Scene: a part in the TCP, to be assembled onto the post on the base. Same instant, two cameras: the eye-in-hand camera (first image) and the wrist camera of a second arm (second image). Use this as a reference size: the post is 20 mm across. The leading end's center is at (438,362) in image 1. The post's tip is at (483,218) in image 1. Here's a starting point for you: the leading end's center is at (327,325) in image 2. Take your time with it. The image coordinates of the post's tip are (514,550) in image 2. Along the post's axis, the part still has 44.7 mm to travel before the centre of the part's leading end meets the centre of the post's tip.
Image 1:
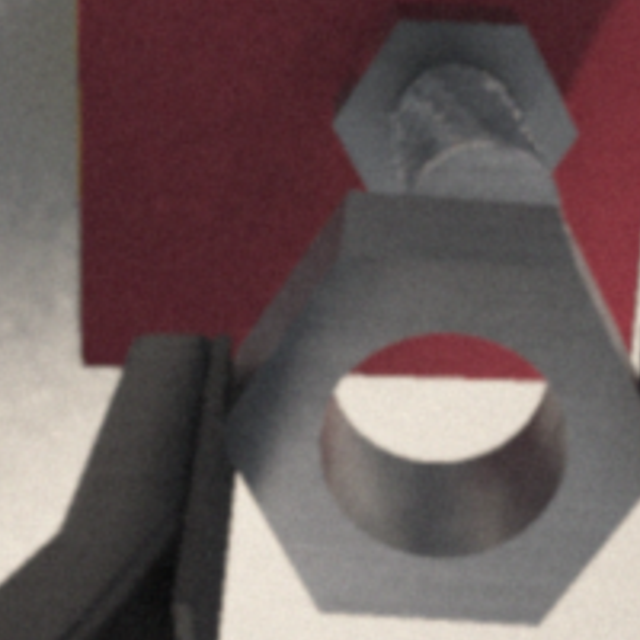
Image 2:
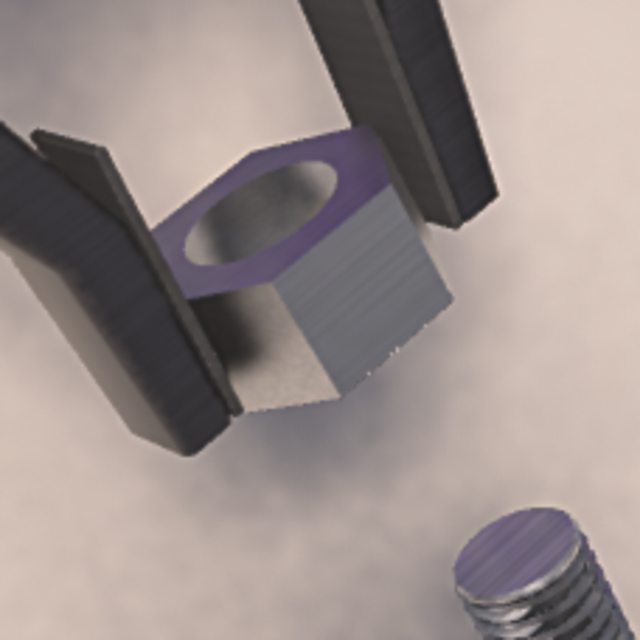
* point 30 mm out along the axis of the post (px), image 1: (510,308)
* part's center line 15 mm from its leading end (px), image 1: (443,437)
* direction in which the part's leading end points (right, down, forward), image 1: [0.00, -0.30, 0.95]
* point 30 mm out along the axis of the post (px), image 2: (424,379)
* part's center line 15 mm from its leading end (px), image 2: (268,226)
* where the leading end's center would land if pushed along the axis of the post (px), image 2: (471,588)
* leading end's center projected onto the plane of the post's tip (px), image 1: (415,215)
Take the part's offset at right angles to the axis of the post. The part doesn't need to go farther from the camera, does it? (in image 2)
Yes, it does.
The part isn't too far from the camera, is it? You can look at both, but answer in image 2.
No, it isn't.
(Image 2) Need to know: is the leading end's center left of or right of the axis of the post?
left
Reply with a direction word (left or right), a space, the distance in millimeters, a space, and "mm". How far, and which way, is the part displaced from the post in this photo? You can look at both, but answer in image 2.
left 7.6 mm
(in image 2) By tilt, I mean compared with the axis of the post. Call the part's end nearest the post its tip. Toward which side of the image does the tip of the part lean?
Right
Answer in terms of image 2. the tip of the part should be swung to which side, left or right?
left
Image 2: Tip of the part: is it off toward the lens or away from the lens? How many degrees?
Away from the lens, 2°
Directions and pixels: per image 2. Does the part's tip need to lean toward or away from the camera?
It needs to lean toward the camera.
